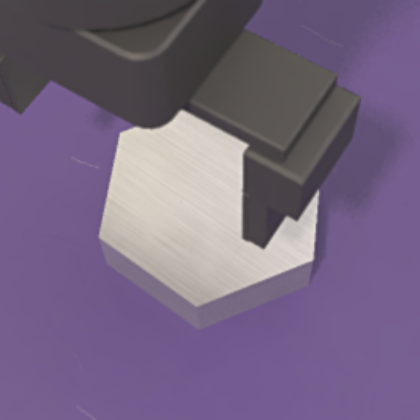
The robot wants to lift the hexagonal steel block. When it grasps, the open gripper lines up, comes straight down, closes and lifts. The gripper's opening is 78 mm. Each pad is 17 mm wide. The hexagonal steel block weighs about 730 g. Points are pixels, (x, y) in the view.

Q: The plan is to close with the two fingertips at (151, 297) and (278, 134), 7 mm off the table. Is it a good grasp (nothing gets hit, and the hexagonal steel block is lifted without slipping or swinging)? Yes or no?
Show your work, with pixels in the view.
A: Way in: clear.
The fingers overlap it by 14 mm from their tips.
Width at the pads: 70 mm
Once gripped, the pads press on it head-on.
Weight: about 730 g
Center of mass: (213, 208), 1 mm horizontally from the middle of where it's gripped
The pads can hold that.
Answer: Yes
